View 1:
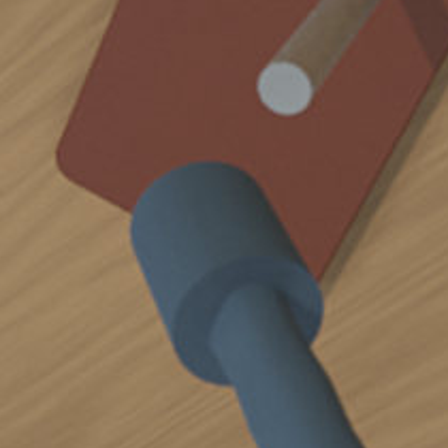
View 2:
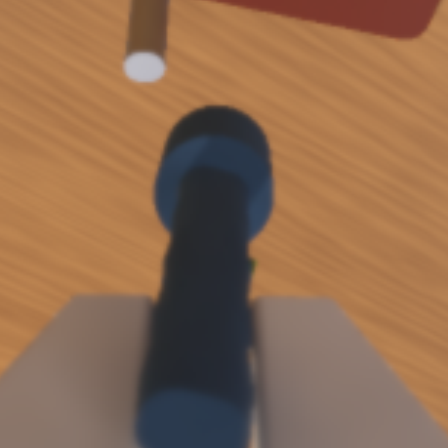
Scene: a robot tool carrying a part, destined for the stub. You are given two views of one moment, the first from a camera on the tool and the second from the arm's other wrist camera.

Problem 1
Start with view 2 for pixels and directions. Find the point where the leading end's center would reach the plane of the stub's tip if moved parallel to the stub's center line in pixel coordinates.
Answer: (218, 84)
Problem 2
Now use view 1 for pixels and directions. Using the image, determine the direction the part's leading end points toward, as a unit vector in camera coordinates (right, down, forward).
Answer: [-0.35, -0.52, 0.78]
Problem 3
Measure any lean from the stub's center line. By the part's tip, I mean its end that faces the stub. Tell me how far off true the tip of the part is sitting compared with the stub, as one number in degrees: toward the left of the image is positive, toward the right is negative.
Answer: 32°
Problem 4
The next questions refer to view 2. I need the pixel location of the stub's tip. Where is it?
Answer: (144, 67)
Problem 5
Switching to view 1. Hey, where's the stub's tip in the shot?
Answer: (284, 88)
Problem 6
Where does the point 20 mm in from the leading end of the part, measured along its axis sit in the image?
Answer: (251, 328)
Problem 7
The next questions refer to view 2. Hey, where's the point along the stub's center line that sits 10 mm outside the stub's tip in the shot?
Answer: (140, 115)
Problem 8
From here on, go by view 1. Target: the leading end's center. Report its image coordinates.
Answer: (199, 222)
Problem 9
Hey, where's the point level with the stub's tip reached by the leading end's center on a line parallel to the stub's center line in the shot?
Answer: (240, 167)
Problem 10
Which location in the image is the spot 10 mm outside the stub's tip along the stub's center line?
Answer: (259, 121)
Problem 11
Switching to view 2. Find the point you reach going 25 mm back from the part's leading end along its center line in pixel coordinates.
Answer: (212, 208)
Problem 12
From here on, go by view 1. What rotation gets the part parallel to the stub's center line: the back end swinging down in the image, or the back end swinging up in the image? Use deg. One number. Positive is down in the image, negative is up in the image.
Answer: -6
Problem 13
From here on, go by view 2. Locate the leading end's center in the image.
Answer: (217, 157)
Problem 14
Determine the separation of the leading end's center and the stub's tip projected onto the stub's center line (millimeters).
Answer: 14.9
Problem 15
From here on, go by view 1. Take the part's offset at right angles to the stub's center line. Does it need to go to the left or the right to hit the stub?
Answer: right
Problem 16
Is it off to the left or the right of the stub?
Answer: left
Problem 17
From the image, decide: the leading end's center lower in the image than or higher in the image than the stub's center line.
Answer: Lower
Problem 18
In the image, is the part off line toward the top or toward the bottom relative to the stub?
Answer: Toward the bottom
